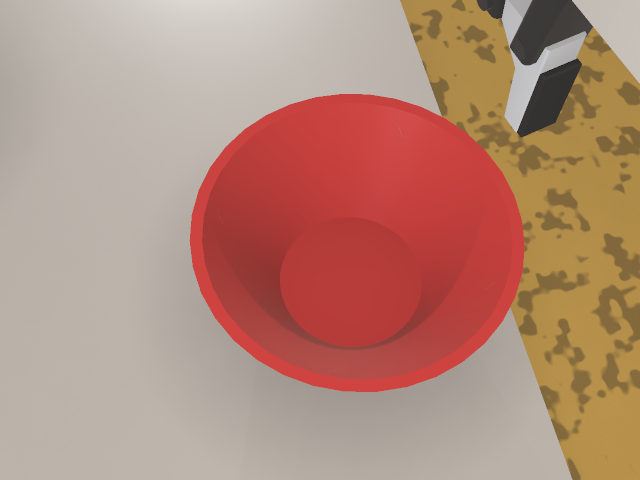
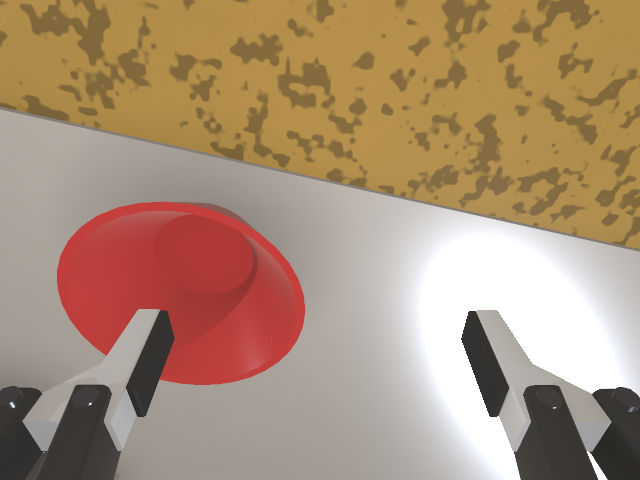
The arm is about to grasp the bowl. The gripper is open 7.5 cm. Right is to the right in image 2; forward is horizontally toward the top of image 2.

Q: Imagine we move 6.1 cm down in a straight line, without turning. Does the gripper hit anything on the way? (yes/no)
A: yes
